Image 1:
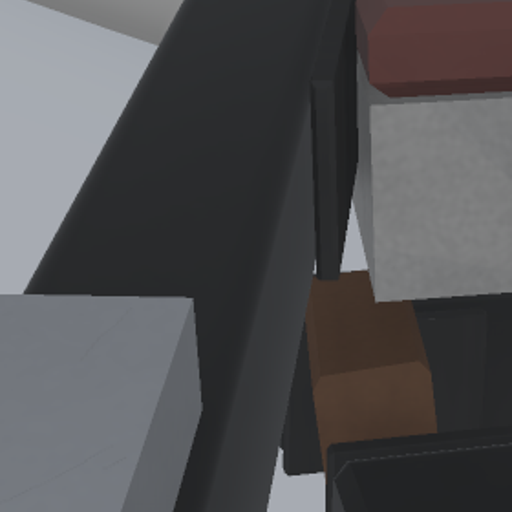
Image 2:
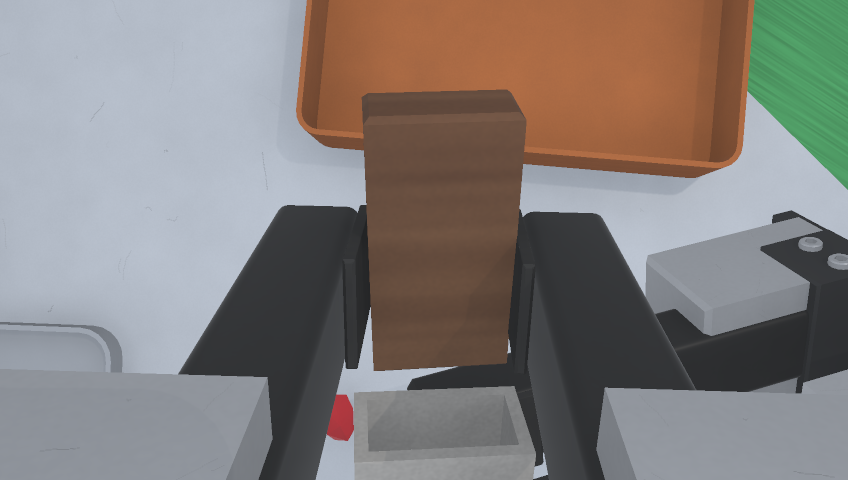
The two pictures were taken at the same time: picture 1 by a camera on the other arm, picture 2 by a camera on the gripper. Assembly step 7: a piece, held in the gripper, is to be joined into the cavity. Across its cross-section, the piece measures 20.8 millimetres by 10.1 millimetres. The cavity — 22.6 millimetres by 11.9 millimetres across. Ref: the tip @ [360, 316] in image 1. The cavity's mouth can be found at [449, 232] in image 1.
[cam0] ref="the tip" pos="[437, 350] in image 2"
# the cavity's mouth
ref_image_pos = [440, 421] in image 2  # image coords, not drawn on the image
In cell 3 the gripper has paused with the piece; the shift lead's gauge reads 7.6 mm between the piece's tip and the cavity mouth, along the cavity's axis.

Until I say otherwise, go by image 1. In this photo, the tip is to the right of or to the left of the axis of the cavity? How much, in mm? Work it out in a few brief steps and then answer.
Tip at [360, 316], cavity at [449, 232]
Gap along the axis ≈ 7.6 mm
Pushed straight in, it lands at [357, 239]
Its miss has a component of 91.5 px to the left
Scale that way ≈ 11.0 px/mm
Offset = 91.5 / 11.0 = 8.3 mm
Final answer: Left, 8.3 mm
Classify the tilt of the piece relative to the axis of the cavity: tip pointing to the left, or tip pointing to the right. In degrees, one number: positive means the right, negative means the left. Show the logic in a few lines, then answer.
Tip at [360, 316]
10 mm back along its center line: [372, 410]
If it were straight, that would be at [363, 413]
The difference has a component of 8.8 px to the right
At about 10.63 px/mm, that's 8.8 / 10.63 = 0.8 mm
Its tail end leans asin(0.8 / 10) = 5° that way, so its tip points to the left
Final answer: -5
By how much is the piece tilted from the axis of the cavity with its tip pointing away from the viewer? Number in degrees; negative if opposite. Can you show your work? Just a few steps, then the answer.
Tip at [360, 316]
10 mm back along its center line: [372, 410]
If it were straight, that would be at [363, 413]
The difference has a component of 2.0 px away from the viewer
At about 5.48 px/mm, that's 2.0 / 5.48 = 0.4 mm
Its tail end leans asin(0.4 / 10) = 2° that way, so its tip points toward the viewer
Final answer: -2
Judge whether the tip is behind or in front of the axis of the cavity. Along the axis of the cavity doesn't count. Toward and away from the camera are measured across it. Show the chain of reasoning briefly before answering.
Image 1: tip at [360, 316], cavity at [449, 232]
Image 2: tip at [437, 350], cavity at [440, 421]
Let g be the gap along the axis, d the offset away from image 1's camera, and s the offset to the right in image 1
s ≈ -8.3 mm
In image 1 it looks 7.6 mm out along the axis: 0.92 g - 0.38 d - 0.01 s = 7.6
In image 2 it looks -1.0 mm across the axis (right is positive): -0.97 d + 0.24 s = -1.0
Solving: g = 7.7 mm, d = -1.0 mm
Final answer: In front
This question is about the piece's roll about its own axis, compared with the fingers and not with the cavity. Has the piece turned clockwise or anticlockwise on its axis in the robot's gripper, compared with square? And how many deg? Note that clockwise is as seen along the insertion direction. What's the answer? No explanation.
Anticlockwise, 7 degrees
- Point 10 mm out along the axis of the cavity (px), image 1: [450, 332]
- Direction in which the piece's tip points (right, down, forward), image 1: [-0.10, -0.95, -0.31]
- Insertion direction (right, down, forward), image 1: [-0.02, -0.96, -0.27]
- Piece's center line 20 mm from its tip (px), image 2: [438, 244]
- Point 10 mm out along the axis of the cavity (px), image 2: [442, 369]
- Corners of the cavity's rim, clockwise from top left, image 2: [366, 400], [504, 394], [519, 444], [368, 451]
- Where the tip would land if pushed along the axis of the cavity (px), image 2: [435, 387]
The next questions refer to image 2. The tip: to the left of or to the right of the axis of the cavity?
Left
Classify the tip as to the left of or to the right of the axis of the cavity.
Left
